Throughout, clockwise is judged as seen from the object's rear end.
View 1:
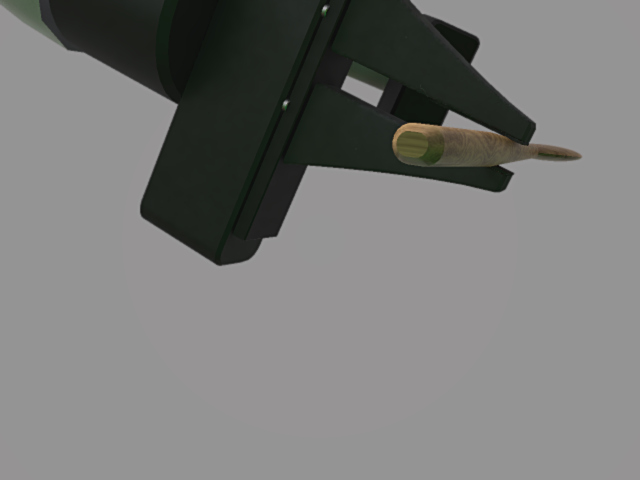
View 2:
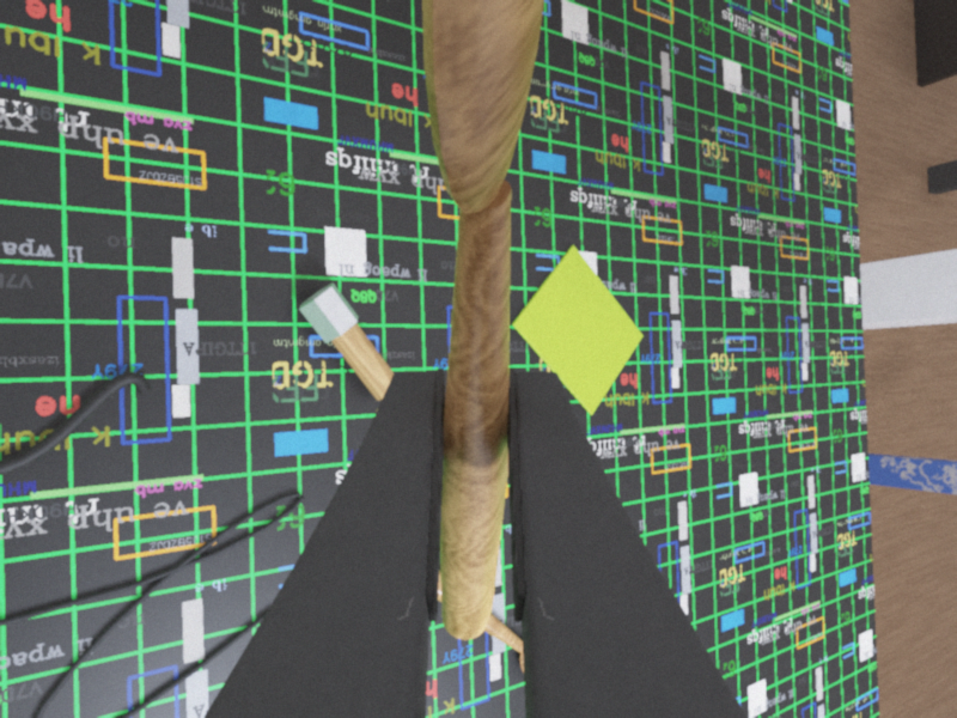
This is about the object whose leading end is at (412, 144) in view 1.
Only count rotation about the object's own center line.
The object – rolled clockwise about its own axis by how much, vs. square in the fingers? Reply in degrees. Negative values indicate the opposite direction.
+18
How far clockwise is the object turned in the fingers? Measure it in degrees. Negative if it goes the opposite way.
+18
